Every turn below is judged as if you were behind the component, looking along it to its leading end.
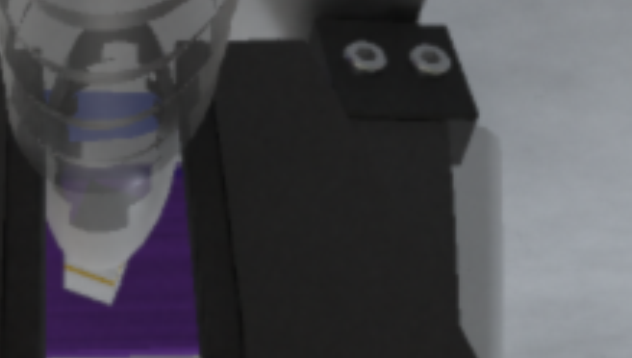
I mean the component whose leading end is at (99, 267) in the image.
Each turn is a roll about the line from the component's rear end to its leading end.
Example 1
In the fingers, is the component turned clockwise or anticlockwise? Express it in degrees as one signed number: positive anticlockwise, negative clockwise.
-22.6
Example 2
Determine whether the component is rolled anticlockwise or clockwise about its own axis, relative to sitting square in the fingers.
Clockwise
